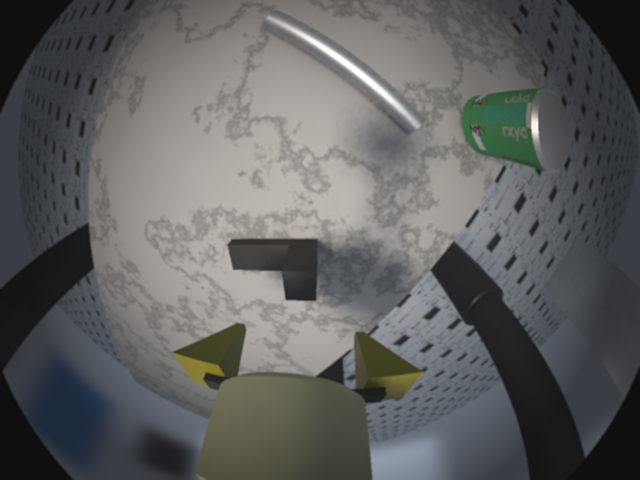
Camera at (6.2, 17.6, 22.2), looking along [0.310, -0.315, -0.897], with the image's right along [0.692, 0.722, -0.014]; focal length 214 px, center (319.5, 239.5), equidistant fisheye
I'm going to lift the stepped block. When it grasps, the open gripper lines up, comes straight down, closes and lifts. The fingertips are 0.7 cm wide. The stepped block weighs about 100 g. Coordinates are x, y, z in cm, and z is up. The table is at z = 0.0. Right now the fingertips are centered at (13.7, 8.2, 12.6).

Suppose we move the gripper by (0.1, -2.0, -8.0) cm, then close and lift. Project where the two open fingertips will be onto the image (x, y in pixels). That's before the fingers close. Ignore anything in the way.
(257, 278) and (331, 283)

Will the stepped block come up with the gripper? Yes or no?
Yes

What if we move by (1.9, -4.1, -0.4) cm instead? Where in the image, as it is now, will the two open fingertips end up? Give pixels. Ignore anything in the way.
(240, 351) and (329, 360)

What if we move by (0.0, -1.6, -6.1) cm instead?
(253, 287) and (334, 292)
